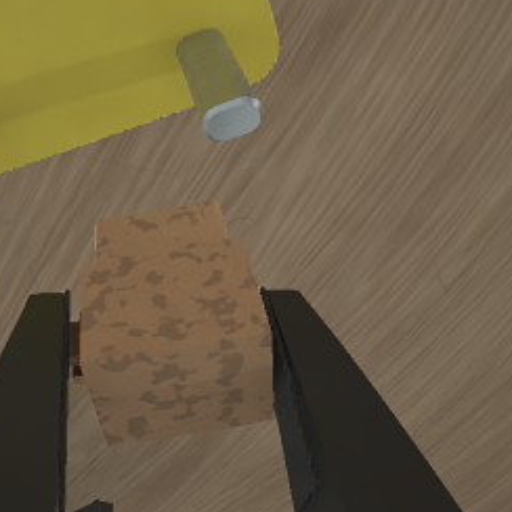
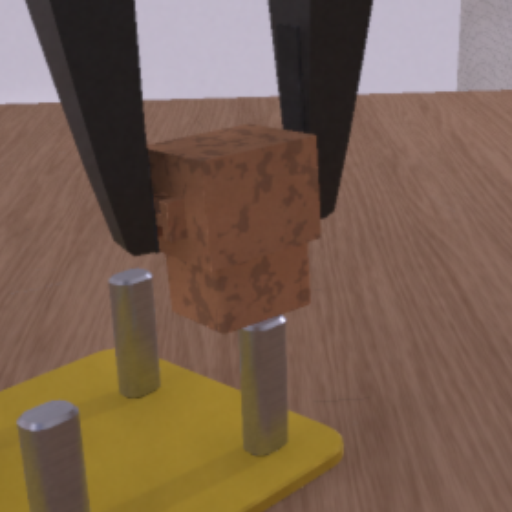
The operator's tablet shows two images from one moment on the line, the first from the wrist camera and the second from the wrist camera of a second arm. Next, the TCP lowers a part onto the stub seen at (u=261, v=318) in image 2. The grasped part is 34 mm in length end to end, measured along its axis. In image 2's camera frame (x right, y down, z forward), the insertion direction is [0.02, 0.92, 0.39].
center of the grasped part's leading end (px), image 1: (163, 250)
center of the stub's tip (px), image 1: (234, 122)
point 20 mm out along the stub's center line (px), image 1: (261, 186)
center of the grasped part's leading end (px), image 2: (241, 307)
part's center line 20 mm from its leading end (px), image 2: (233, 211)
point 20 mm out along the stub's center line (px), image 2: (259, 235)
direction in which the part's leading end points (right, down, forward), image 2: [0.07, 0.92, 0.38]
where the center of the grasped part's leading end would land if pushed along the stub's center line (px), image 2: (243, 362)
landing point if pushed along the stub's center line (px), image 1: (155, 209)

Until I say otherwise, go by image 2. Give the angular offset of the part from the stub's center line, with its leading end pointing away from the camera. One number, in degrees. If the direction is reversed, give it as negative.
-1

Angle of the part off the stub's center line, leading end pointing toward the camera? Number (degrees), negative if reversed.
1

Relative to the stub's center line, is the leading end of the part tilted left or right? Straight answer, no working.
right

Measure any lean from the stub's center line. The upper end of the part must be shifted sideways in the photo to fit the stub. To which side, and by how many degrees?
Right, 3°

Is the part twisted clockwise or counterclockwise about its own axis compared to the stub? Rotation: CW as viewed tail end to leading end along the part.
clockwise

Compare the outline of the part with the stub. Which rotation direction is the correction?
Counterclockwise

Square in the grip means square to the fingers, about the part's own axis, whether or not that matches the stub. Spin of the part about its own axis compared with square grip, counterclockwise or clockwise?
counterclockwise

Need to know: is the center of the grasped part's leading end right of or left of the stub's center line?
left

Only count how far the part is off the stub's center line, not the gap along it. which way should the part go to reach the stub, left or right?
right

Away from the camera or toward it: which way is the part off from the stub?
toward

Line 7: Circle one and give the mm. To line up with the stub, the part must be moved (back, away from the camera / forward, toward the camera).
Back, away from the camera, 23.6 mm
